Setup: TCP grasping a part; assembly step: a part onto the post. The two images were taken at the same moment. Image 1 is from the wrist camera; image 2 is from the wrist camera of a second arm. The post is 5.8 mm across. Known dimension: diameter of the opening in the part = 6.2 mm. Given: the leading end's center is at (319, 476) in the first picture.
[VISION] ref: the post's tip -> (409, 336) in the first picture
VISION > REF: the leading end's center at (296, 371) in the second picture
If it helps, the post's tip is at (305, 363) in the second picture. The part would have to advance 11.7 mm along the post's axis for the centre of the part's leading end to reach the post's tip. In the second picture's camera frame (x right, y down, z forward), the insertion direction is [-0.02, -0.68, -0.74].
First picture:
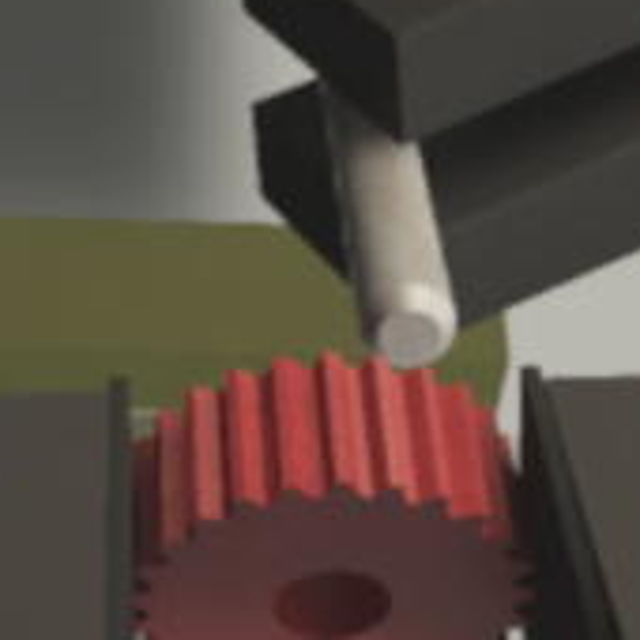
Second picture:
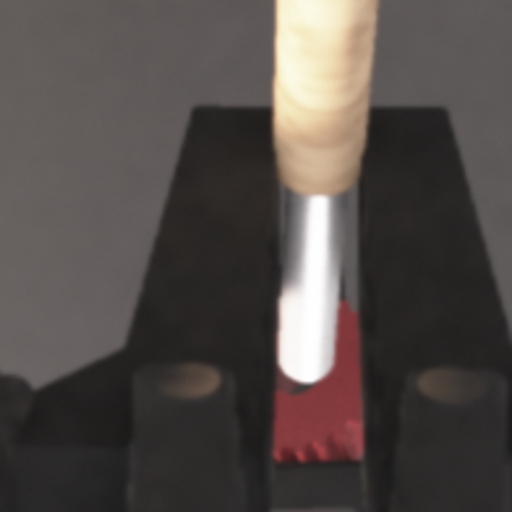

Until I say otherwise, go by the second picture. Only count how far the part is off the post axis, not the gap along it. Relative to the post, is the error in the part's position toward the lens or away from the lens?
Away from the lens

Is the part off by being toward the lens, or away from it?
Away from the lens, 6 mm.

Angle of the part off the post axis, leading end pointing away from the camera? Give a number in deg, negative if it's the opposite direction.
-2
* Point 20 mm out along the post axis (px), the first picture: (459, 594)
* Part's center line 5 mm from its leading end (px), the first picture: (327, 563)
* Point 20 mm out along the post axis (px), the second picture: (300, 456)
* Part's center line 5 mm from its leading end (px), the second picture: (306, 393)
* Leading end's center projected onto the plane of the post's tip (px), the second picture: (299, 313)
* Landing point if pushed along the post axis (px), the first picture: (302, 335)

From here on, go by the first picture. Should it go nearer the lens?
No

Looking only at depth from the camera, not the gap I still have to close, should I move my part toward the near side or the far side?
Toward the far side.
